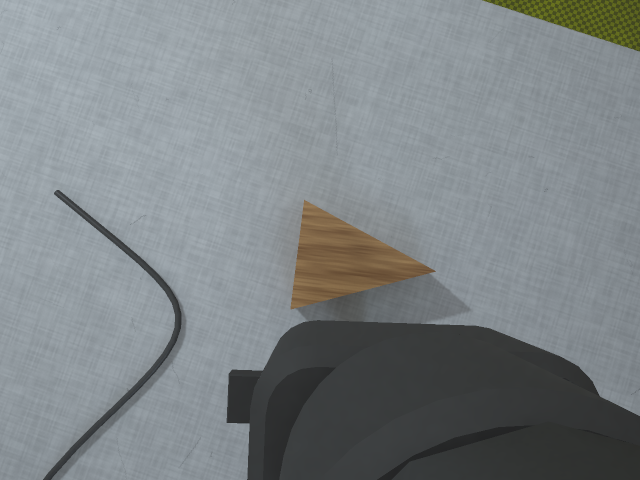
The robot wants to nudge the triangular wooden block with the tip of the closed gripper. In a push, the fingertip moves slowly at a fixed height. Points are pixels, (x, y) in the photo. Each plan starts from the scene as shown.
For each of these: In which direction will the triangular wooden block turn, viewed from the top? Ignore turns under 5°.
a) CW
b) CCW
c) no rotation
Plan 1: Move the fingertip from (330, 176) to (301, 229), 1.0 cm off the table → b
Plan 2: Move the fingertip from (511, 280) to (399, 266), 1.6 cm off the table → c
